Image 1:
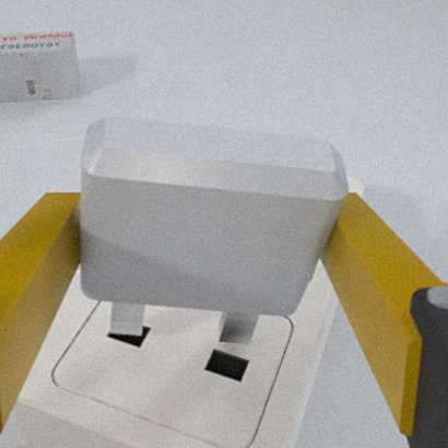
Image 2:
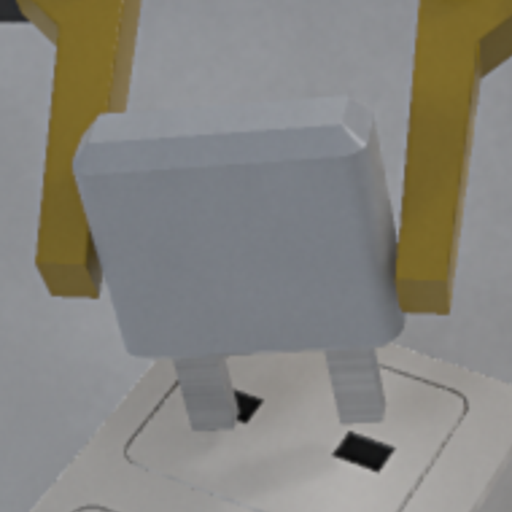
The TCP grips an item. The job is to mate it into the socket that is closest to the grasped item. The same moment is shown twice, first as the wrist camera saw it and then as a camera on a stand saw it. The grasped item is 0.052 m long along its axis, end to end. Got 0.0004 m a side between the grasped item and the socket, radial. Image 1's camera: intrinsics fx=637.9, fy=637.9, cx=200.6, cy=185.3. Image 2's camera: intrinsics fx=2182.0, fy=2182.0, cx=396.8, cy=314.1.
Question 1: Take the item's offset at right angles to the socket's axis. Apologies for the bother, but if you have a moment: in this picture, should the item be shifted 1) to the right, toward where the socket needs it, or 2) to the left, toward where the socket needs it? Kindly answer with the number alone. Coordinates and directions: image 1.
2

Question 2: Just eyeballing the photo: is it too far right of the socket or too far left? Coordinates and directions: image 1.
It's too far right.

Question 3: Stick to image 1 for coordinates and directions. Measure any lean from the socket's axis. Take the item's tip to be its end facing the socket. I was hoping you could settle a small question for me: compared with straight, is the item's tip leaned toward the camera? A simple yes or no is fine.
No

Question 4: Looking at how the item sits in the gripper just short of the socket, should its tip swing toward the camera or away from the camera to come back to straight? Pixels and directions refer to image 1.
Its tip should swing 7° toward the camera.

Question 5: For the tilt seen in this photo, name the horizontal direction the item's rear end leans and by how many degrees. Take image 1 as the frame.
Right, 8°

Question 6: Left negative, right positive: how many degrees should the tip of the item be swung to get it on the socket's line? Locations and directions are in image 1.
8°

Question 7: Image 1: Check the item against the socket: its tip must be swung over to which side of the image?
Right

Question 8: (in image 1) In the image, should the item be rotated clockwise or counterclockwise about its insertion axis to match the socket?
clockwise

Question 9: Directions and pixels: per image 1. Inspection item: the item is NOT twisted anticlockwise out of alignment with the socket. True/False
False

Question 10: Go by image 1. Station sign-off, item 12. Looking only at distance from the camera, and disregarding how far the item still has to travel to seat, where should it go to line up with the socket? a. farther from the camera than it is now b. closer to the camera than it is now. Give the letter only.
b

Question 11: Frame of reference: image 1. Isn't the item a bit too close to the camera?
No
